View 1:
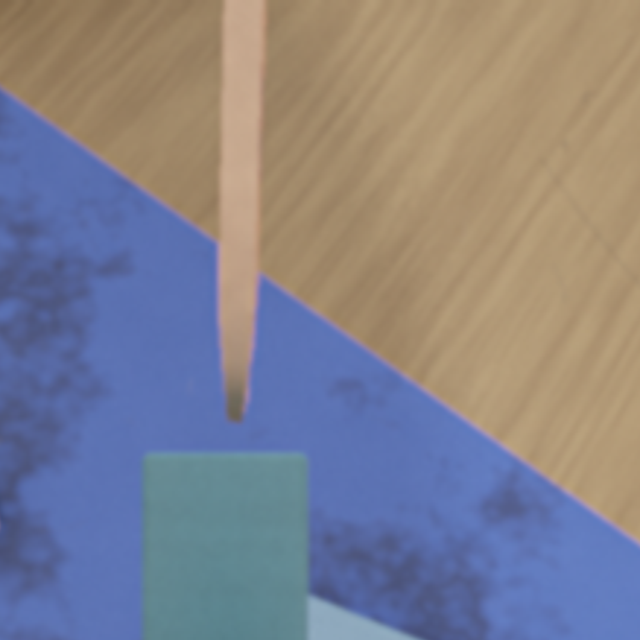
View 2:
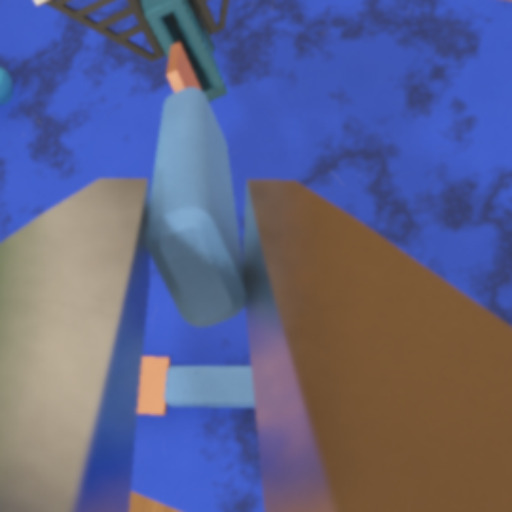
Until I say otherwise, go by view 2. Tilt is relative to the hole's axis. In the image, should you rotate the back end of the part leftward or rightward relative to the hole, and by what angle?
Rightward, 4°
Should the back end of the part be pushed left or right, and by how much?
Right, 4°
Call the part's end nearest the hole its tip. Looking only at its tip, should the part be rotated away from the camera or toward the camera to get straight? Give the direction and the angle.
Toward the camera, 18°
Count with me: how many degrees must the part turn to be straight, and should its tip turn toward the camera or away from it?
18 degrees, toward the camera.
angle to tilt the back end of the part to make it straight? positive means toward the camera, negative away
-18°
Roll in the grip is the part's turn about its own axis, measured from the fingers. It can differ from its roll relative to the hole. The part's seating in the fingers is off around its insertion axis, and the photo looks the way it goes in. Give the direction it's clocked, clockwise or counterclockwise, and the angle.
counterclockwise, 24°
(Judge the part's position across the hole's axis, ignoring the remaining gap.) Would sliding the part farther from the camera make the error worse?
Yes
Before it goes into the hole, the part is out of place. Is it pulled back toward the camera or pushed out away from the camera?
Pushed out
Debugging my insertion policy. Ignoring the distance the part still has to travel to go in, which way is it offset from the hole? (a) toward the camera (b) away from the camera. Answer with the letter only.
b
